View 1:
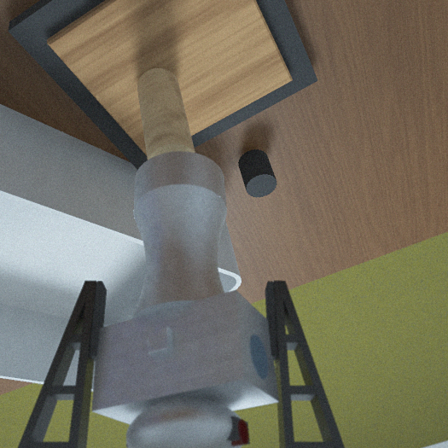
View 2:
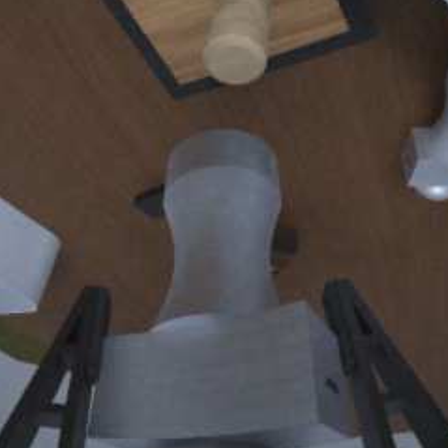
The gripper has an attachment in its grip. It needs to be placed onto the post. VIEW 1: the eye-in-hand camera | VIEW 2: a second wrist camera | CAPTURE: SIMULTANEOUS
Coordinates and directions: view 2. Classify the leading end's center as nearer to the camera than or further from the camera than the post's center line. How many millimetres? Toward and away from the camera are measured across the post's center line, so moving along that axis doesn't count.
further, 14.3 mm
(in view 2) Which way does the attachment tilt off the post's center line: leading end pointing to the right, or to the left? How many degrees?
left, 6.3°
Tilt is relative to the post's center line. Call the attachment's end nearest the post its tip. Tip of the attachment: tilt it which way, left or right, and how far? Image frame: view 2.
6.3° to the right
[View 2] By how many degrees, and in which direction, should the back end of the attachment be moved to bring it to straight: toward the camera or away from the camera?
7.0°, away from the camera
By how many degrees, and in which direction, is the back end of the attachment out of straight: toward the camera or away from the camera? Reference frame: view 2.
7.0°, toward the camera
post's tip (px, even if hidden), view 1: (173, 166)
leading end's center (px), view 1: (179, 181)
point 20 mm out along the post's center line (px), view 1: (181, 207)
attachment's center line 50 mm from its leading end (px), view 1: (183, 337)
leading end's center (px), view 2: (222, 168)
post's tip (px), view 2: (233, 65)
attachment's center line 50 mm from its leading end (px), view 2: (221, 361)
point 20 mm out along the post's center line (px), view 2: (224, 119)
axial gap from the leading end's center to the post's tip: 23.0 mm
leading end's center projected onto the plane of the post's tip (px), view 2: (232, 104)
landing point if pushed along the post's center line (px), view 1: (170, 133)
